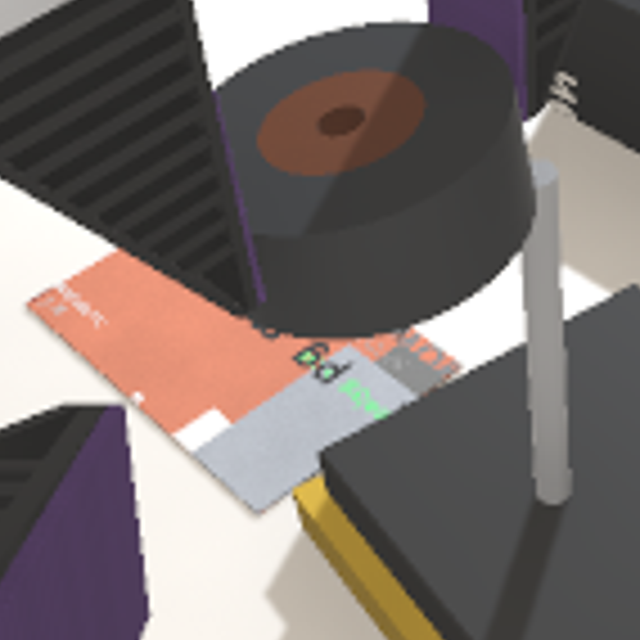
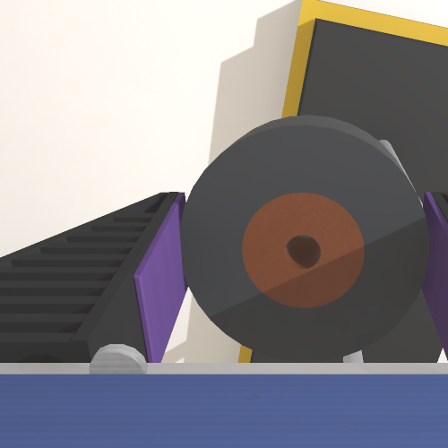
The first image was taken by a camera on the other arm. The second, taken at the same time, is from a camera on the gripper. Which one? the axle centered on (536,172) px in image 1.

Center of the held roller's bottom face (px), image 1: (375,230)
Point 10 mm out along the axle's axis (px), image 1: (532,110)
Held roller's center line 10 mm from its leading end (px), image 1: (354,165)
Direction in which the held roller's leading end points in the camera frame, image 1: [0.20, 0.63, 0.75]
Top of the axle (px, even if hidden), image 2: (425,239)
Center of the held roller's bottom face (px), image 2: (307,223)
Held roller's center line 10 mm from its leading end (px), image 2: (304,240)
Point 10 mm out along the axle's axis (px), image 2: (435,262)
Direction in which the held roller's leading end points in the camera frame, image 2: [0.06, -0.32, 0.95]
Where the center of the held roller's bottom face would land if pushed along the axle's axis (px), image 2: (307,217)
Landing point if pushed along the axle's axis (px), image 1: (378,249)
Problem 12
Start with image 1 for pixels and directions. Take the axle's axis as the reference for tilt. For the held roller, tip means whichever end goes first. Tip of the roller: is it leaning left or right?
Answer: Right.
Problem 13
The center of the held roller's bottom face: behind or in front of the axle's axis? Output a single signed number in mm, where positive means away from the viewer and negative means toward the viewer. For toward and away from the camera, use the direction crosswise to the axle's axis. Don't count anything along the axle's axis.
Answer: -11.8
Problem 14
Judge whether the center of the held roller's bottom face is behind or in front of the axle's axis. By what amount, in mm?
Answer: In front, 11.8 mm
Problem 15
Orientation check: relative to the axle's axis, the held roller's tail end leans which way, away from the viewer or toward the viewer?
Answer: Away
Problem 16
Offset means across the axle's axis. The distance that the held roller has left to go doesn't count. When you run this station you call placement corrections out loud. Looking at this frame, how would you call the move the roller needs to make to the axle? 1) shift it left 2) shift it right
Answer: 2
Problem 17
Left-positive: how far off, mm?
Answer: 21.6 mm
